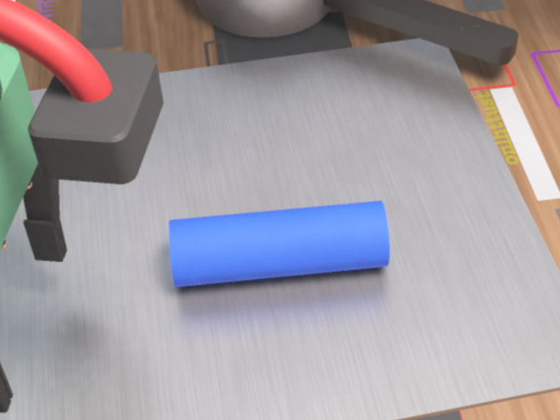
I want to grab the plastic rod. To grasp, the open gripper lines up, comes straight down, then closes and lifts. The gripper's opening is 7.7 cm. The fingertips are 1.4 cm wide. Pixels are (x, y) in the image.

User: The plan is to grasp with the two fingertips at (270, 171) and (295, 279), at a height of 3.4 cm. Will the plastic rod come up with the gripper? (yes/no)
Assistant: no
